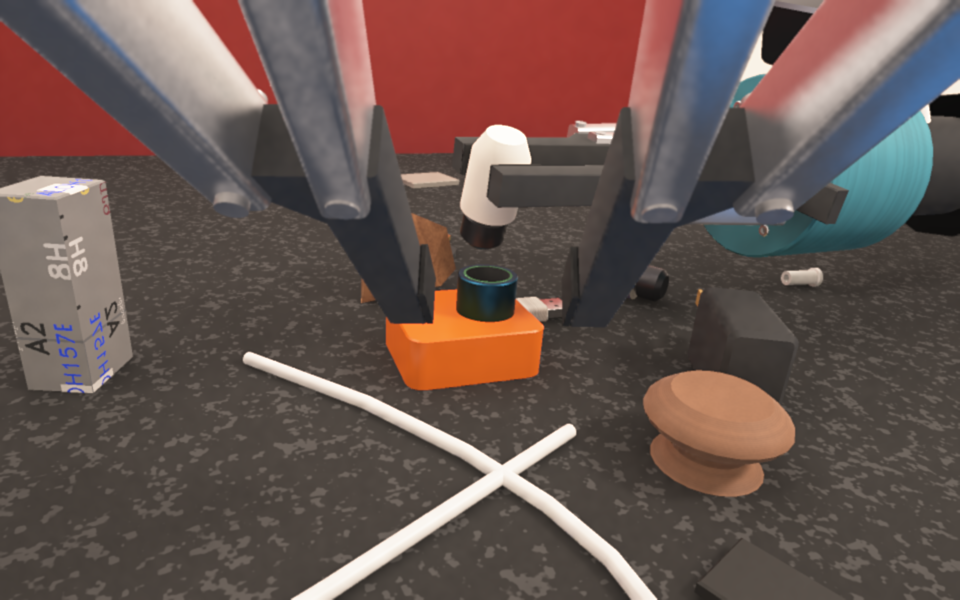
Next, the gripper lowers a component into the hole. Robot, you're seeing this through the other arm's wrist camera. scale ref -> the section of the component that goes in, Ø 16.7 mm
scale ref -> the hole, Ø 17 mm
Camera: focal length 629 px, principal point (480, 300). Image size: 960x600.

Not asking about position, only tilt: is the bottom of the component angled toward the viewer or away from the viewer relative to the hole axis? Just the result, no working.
away
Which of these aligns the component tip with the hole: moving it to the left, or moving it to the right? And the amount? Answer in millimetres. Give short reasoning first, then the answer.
Bottom at (480, 240), hole at (488, 274)
Gap along the axis ≈ 12.2 mm
Pushed straight in, it lands at (478, 270)
Its miss has a component of 9.8 px to the left
Scale that way ≈ 2.61 px/mm
Offset = 9.8 / 2.61 = 3.8 mm
So: right, 3.8 mm
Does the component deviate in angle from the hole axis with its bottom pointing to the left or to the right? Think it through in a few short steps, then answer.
Bottom at (480, 240)
30 mm back along its center line: (497, 170)
If it were straight, that would be at (486, 160)
The difference has a component of 12.1 px to the right
At about 2.83 px/mm, that's 12.1 / 2.83 = 4.3 mm
Its tail end leans asin(4.3 / 30) = 8° that way, so its bottom points to the left
So: left
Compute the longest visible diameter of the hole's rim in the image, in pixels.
44 px
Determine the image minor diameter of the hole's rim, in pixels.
15 px
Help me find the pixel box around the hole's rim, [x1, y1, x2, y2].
[465, 266, 510, 282]
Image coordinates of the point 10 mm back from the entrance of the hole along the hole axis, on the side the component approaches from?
(489, 249)
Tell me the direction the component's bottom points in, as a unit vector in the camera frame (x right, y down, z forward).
[-0.20, 0.75, 0.63]
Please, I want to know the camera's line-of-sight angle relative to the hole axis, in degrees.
70 degrees
